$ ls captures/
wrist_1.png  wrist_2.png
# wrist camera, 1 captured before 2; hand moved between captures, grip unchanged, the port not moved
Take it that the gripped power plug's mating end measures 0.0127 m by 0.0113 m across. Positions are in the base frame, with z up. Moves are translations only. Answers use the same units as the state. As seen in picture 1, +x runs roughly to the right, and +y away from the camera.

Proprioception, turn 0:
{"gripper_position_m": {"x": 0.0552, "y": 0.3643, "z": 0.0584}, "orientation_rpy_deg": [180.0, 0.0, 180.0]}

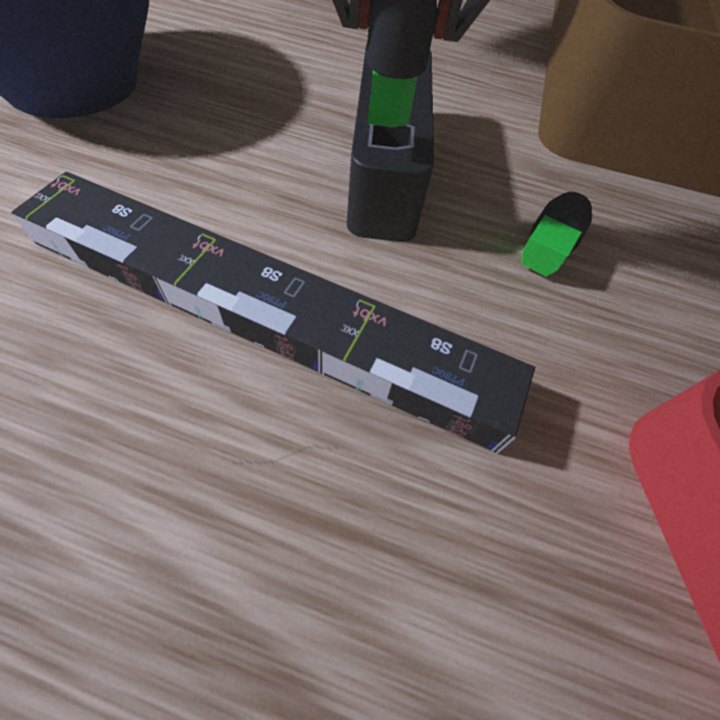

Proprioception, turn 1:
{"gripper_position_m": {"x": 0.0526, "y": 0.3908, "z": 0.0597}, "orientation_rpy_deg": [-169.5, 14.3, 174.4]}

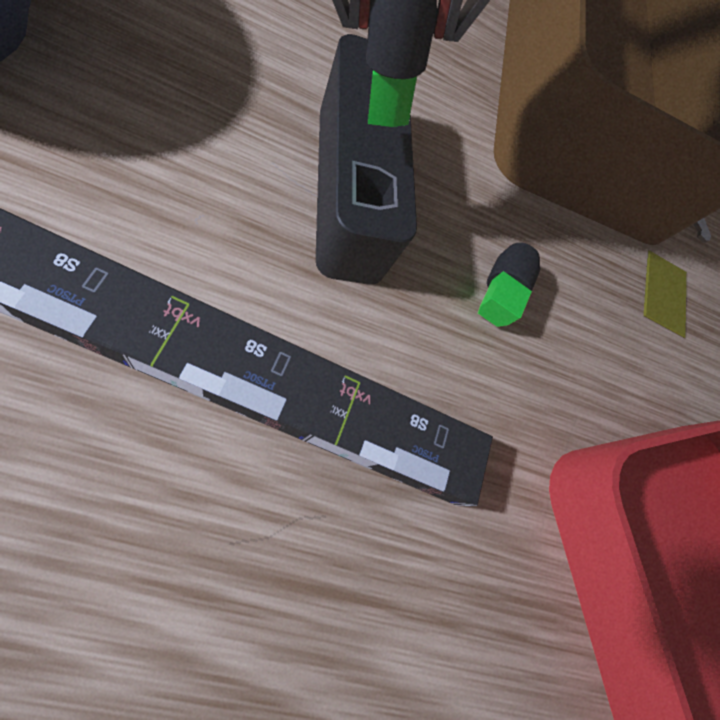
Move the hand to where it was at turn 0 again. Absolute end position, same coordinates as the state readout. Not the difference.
{"x": 0.0552, "y": 0.3643, "z": 0.0584}
